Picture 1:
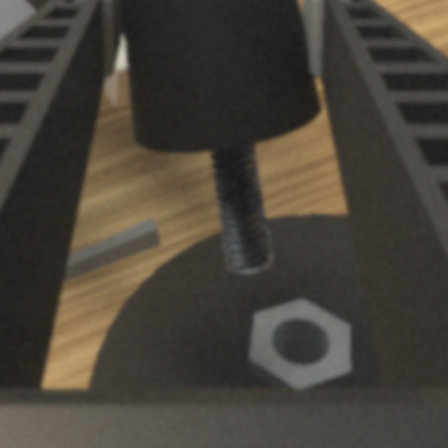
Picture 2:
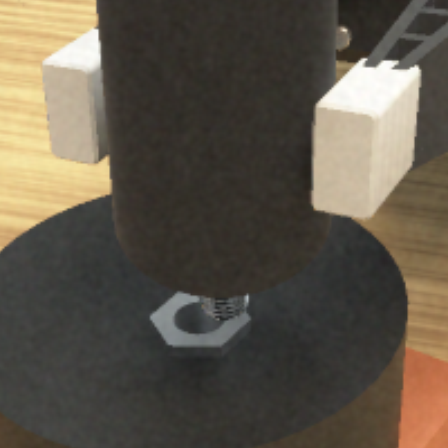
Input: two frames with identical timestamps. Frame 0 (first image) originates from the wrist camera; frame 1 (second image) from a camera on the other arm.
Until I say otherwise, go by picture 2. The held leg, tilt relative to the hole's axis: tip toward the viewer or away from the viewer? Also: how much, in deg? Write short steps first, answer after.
If it were straight, the held leg would be seen about 52° from end-on
It's seen about 36° from end-on
Its tail end leans 52 - 36 = 16° toward the viewer, so its tip points away from the viewer
=> away, 16°

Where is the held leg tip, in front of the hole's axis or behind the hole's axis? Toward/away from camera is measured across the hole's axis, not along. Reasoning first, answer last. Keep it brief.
Picture 2: tip at (224, 301), hole at (199, 317)
Picture 1: tip at (249, 263), hole at (300, 341)
Let g be the gap along the axis, d the offset away from picture 2's camera, and s the offset to the right in picture 2
s ≈ 4.3 mm
In picture 2 it looks 2.3 mm out along the axis: 0.79 g + 0.62 d - 0.01 s = 2.3
In picture 1 it looks 9.8 mm out along the axis: 0.74 g - 0.54 d - 0.4 s = 9.8
Solving: g = 9.5 mm, d = -8.3 mm
=> in front

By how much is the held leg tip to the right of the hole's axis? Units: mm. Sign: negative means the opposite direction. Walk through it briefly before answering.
Tip at (224, 301), hole at (199, 317)
Gap along the axis ≈ 9.5 mm
Pushed straight in, it lands at (227, 346)
Its miss has a component of 25.4 px to the right
Scale that way ≈ 5.85 px/mm
Offset = 25.4 / 5.85 = 4.3 mm
=> +4.3
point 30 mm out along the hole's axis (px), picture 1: (304, 166)
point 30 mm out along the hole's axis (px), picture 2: (187, 169)
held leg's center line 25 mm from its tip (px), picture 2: (221, 201)
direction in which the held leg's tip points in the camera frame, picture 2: [0.12, 0.56, 0.82]
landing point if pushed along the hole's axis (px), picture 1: (249, 315)

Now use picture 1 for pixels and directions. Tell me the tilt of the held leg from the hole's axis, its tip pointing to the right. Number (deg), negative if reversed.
+10
